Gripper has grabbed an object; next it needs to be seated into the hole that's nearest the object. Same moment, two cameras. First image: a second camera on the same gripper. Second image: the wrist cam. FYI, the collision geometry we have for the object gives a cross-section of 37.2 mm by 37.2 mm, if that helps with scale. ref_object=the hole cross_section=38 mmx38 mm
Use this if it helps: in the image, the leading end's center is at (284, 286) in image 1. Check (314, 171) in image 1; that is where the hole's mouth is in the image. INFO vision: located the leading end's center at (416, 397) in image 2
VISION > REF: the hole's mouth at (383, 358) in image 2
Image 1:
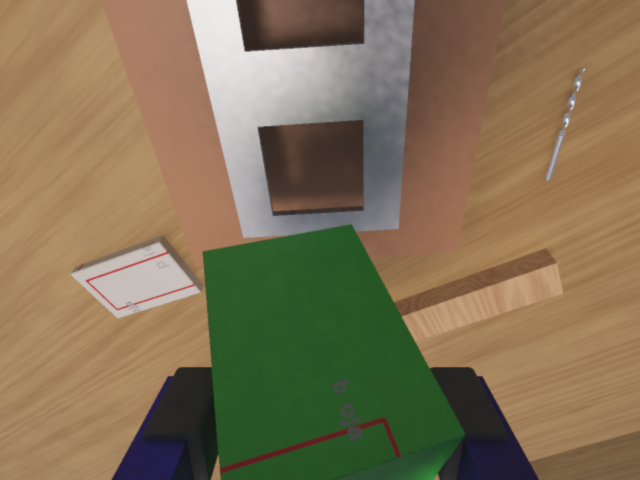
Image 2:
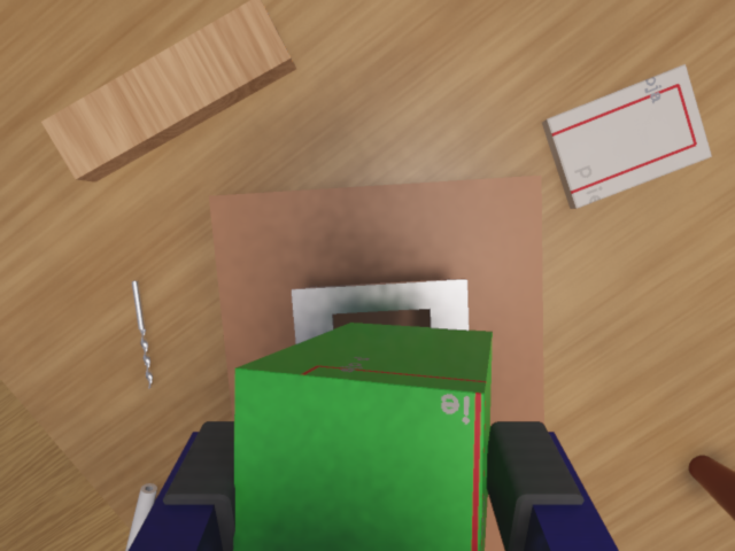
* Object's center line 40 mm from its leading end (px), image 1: (325, 431)
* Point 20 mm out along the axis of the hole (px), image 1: (314, 198)
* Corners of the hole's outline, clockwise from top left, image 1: (257, 126), (364, 119), (364, 210), (272, 216)
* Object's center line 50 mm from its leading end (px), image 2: (353, 497)
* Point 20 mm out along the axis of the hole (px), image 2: (384, 377)
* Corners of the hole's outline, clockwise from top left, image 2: (331, 313), (430, 308), (434, 402), (338, 407)
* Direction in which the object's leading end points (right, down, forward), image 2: [0.29, -0.02, 0.96]
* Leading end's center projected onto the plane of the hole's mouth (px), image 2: (405, 339)
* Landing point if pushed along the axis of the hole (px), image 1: (294, 190)
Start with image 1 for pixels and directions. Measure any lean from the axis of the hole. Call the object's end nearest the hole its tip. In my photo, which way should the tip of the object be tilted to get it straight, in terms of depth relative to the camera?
Away from the camera
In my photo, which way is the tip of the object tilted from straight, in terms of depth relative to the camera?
Toward the camera
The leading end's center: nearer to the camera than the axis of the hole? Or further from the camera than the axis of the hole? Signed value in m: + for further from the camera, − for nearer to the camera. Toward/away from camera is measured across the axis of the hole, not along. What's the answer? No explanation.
+0.0086
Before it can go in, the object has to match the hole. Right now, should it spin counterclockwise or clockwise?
counterclockwise
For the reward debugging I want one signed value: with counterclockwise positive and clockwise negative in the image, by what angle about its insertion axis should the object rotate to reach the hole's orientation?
4°
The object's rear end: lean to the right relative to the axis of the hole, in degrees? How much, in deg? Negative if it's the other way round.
+16
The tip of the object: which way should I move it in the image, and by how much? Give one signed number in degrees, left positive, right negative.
-16°
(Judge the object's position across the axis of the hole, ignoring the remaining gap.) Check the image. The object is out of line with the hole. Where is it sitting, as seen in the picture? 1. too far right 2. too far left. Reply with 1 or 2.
2
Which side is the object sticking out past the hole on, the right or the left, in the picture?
left
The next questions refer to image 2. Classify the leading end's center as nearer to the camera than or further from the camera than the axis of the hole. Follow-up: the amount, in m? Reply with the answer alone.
Nearer, 0.0069 m
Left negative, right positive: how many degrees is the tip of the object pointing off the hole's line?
15°
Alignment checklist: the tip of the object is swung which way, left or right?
right
